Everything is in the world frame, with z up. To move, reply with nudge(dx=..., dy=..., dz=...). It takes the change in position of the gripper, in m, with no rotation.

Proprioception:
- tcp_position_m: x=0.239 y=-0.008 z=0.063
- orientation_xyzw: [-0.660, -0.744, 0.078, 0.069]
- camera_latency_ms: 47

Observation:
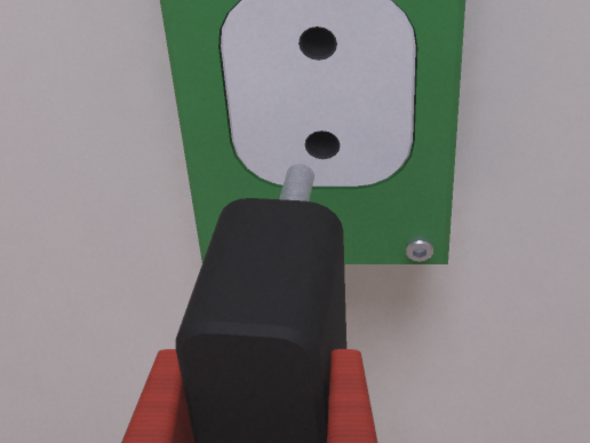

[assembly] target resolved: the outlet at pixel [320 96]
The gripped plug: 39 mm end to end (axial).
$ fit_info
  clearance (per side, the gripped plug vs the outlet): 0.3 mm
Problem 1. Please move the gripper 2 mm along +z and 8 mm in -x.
nudge(dx=-0.008, dy=0.000, dz=0.002)
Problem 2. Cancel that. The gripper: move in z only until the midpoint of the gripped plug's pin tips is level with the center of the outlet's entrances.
nudge(dx=0.000, dy=0.000, dz=-0.009)
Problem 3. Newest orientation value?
[-0.660, -0.744, 0.078, 0.069]
